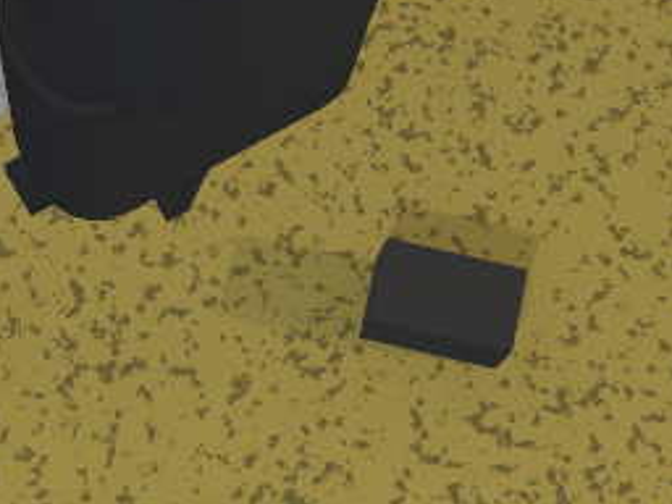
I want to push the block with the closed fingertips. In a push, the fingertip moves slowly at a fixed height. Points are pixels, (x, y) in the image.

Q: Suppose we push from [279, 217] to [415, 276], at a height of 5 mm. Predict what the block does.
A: It slides, and turns clockwise by about 15° (seen from above).
